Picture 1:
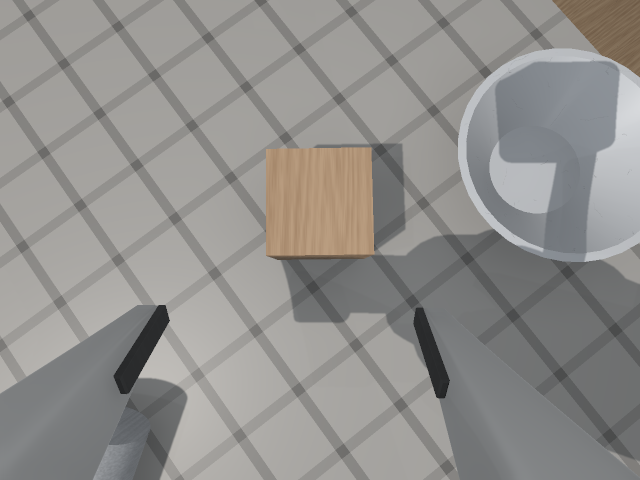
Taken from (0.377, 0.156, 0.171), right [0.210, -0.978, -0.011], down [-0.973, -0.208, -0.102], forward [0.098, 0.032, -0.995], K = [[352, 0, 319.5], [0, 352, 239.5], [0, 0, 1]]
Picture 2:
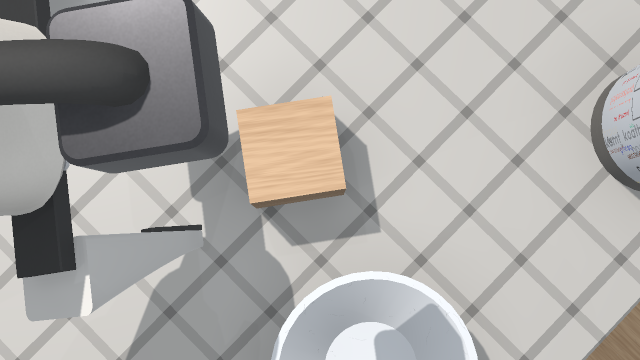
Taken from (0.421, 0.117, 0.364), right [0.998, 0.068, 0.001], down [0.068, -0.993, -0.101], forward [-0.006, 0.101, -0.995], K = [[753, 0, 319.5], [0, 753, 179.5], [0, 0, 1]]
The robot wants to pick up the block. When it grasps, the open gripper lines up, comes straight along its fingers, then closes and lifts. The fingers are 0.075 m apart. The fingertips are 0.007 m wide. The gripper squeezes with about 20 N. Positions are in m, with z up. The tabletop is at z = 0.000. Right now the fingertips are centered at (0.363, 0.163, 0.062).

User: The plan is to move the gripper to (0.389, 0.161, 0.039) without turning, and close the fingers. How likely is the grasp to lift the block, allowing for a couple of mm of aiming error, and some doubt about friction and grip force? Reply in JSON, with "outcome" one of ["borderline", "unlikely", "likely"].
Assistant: {"outcome": "unlikely"}

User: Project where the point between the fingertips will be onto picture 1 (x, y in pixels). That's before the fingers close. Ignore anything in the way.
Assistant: (316, 241)

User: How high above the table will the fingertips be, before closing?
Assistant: 0.039 m
